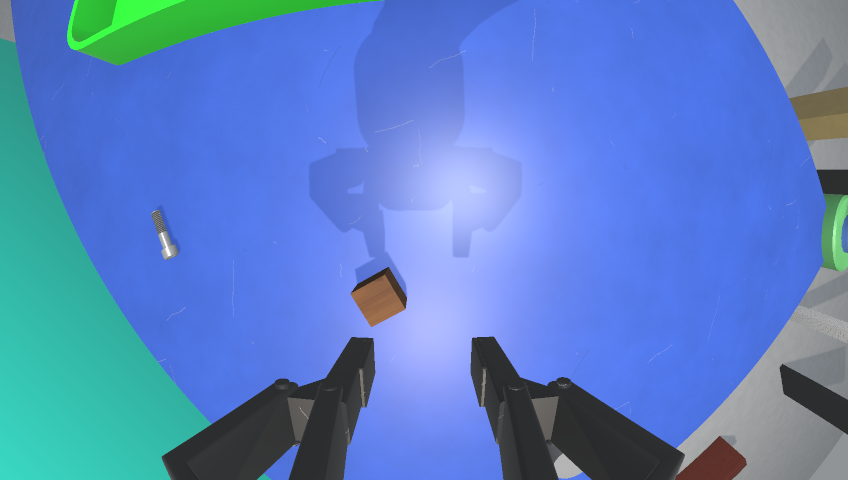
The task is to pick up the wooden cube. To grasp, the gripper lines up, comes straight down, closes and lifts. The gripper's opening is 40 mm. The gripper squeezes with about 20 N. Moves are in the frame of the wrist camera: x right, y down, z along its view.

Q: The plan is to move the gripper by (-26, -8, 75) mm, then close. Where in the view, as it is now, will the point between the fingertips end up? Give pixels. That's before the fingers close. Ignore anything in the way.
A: (380, 305)

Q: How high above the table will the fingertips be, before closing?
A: 10 mm

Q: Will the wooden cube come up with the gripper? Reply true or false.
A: true
